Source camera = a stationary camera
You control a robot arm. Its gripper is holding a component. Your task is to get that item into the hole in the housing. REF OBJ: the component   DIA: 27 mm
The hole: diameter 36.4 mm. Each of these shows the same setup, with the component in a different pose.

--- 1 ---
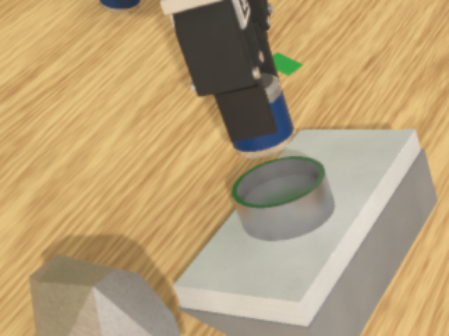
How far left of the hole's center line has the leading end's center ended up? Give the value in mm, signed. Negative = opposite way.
0.0
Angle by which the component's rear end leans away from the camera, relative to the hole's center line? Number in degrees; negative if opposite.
0
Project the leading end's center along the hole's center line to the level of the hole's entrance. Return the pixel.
(277, 181)

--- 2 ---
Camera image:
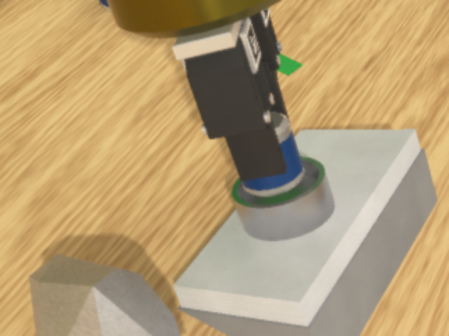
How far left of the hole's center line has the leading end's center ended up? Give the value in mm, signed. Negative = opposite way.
1.2
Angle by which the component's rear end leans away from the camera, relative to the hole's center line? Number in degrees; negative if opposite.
0
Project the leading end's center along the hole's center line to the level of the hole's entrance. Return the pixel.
(276, 186)
